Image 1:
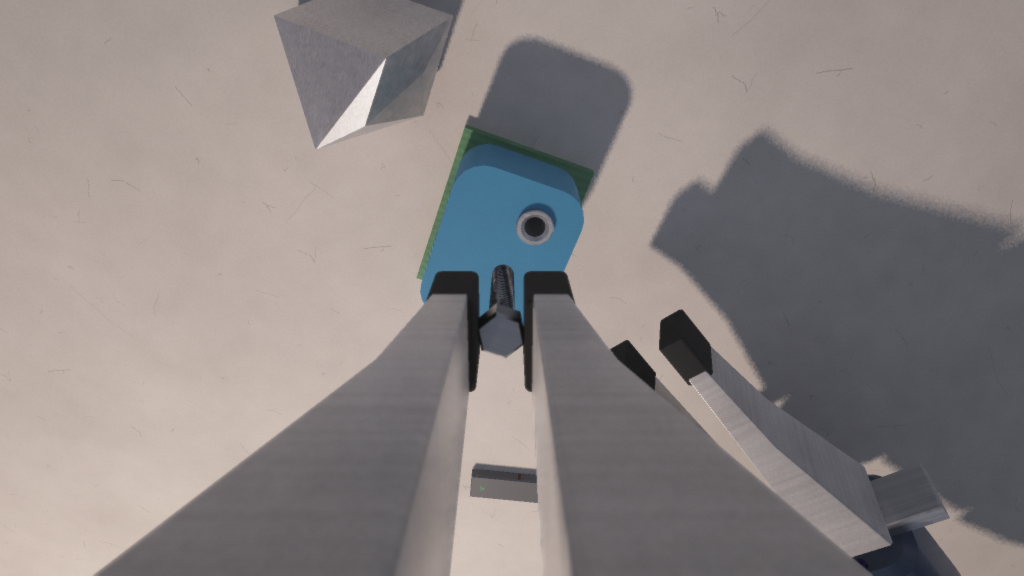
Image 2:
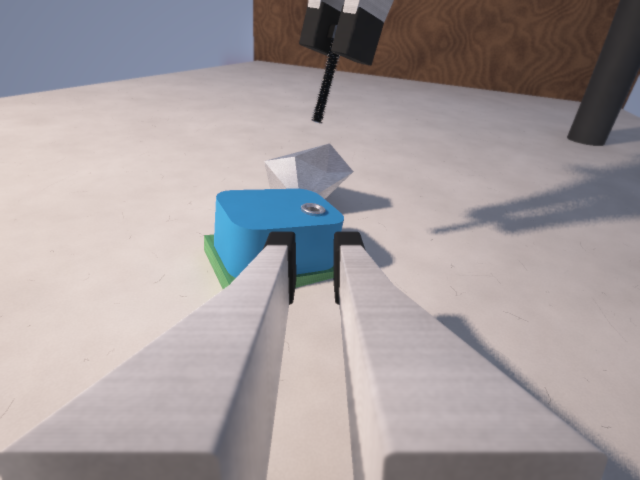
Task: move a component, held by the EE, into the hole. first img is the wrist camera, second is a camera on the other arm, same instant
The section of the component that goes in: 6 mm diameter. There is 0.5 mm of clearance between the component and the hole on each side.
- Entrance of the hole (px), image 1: (534, 228)
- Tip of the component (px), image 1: (502, 274)
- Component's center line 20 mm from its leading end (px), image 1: (502, 300)
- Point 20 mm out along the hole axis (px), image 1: (536, 253)
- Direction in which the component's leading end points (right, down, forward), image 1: [0.00, -0.33, 0.94]
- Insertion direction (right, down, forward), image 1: [0.01, -0.46, 0.89]
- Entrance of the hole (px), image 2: (313, 207)
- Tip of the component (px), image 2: (316, 122)
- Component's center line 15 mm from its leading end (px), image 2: (325, 89)
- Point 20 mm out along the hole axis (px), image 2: (320, 170)
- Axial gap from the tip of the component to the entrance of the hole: 40.3 mm
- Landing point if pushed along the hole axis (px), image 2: (303, 199)
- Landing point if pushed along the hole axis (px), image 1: (505, 220)

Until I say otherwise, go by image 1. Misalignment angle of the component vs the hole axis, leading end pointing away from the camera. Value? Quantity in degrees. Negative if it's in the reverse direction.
8

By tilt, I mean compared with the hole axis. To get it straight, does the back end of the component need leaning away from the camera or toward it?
Away from the camera

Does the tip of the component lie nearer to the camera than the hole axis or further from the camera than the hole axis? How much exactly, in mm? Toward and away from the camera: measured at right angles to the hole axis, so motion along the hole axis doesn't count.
3.0 mm nearer

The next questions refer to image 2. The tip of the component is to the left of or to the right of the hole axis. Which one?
Left

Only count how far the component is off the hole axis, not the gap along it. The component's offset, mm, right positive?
-5.7 mm

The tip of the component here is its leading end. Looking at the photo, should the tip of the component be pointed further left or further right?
It should be pointed further right.

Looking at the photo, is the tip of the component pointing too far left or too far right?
It's pointing too far left.
